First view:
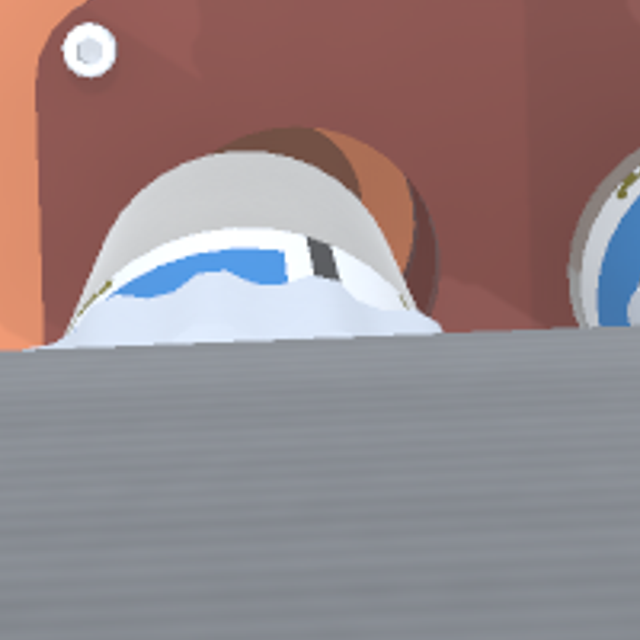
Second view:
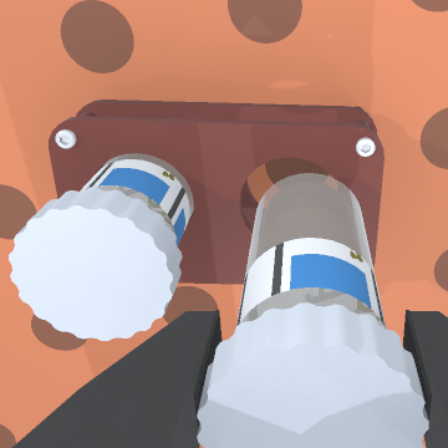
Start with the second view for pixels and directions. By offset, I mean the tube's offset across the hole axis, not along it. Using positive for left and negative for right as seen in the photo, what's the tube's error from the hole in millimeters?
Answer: -5 mm

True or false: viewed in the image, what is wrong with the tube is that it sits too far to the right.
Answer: True
